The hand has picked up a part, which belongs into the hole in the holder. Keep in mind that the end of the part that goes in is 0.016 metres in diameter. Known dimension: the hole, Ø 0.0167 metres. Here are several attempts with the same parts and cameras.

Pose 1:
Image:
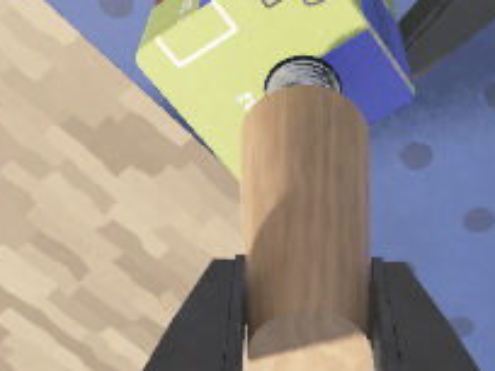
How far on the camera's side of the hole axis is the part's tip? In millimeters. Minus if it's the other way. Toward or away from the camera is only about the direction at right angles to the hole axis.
0
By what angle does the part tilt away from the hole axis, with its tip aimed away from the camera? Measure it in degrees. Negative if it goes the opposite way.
0
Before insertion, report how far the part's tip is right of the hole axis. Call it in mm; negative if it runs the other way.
0
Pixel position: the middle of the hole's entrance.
(302, 90)
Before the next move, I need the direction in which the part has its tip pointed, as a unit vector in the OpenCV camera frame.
[0.00, -0.52, 0.85]

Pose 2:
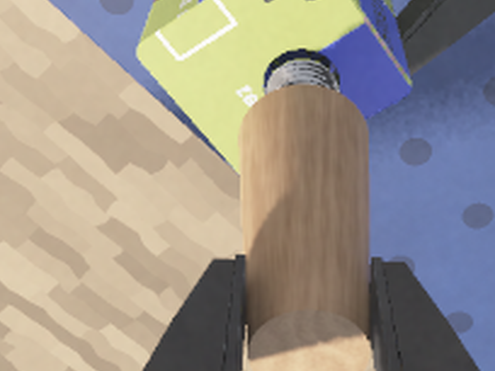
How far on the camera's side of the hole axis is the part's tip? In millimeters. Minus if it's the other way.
0
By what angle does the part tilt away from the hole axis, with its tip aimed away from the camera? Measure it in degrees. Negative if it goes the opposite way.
0
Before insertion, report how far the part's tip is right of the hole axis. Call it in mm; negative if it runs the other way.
0
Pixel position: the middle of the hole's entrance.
(301, 83)
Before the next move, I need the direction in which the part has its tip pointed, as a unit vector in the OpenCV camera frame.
[0.00, -0.52, 0.85]

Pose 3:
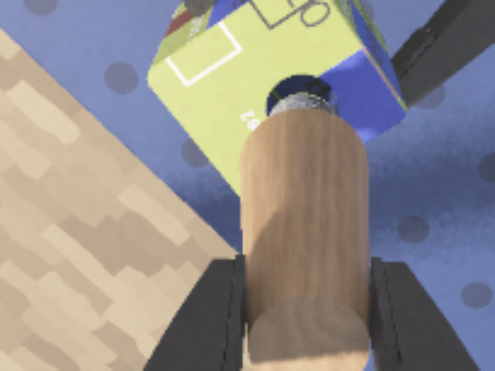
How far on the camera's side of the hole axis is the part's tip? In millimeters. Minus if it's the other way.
0
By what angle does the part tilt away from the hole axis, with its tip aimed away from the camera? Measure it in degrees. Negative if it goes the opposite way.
0
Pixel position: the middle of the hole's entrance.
(302, 108)
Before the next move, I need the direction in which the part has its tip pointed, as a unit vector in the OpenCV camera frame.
[0.00, -0.41, 0.91]

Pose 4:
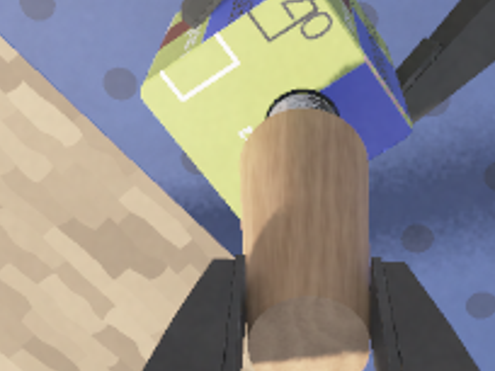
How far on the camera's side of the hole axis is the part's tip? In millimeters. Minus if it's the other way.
0
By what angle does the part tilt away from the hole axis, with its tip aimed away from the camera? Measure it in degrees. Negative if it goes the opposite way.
0
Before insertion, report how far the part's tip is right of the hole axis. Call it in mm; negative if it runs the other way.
0
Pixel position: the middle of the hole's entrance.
(302, 124)
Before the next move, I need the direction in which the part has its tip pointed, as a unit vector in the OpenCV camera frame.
[0.00, -0.41, 0.91]

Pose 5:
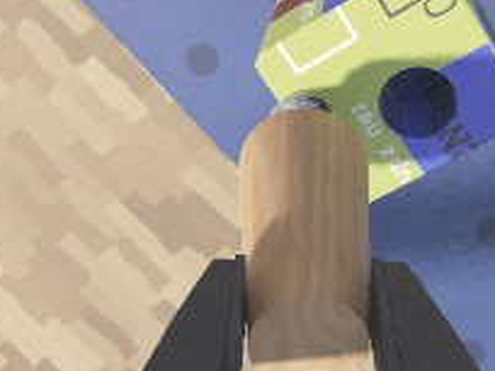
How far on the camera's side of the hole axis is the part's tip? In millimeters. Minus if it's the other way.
-5
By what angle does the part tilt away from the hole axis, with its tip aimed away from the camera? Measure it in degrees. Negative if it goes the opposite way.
1
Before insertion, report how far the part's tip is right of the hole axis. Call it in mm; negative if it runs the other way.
-25
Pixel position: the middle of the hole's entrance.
(417, 103)
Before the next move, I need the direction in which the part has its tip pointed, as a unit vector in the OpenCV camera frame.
[0.00, -0.41, 0.91]

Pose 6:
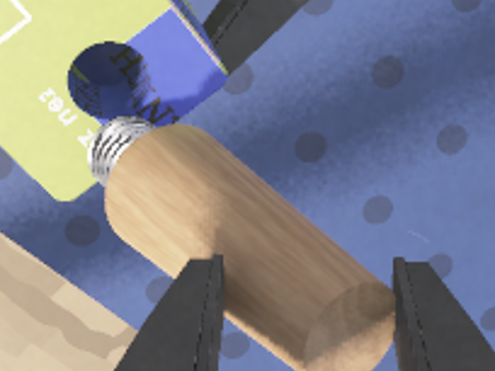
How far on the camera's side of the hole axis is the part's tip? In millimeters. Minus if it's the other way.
-14
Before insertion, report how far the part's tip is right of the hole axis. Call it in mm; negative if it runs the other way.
0
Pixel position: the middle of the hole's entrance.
(109, 81)
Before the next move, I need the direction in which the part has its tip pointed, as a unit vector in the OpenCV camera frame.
[-0.57, -0.33, 0.75]

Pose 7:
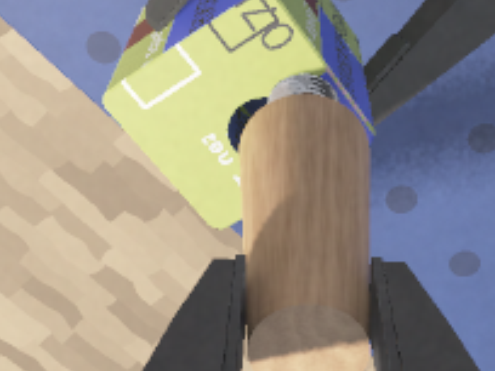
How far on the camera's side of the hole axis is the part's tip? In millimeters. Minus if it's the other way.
7
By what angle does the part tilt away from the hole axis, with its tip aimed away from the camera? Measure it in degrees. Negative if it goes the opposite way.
0
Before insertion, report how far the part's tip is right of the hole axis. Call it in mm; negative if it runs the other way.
8
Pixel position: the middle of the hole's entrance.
(265, 131)
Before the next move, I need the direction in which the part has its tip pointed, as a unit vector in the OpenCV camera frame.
[0.00, -0.48, 0.88]

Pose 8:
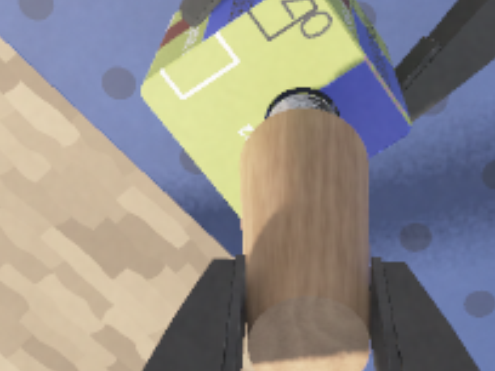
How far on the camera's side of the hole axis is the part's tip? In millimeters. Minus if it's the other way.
0
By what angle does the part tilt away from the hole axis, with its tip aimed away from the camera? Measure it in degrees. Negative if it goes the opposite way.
0
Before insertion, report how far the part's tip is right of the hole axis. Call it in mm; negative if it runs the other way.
0
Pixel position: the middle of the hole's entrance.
(302, 122)
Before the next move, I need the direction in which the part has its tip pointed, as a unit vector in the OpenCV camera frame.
[0.00, -0.41, 0.91]
